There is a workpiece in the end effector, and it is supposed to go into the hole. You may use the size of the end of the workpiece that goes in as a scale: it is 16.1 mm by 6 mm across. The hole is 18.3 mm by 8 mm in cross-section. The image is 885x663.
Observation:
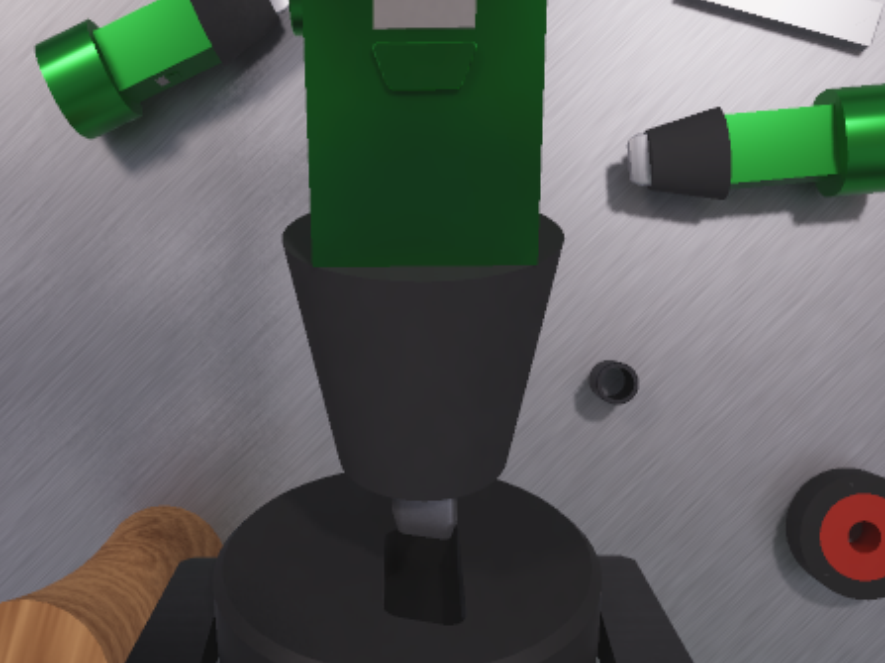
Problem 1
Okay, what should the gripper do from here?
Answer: It's lined up and straight, so push it straight in.
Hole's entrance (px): (422, 570)
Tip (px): (423, 502)
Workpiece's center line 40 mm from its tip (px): (422, 97)
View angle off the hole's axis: 56°
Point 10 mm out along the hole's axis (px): (422, 483)
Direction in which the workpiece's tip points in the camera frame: [0.01, 0.94, 0.34]
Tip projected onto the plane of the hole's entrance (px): (423, 570)
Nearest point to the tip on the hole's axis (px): (422, 502)
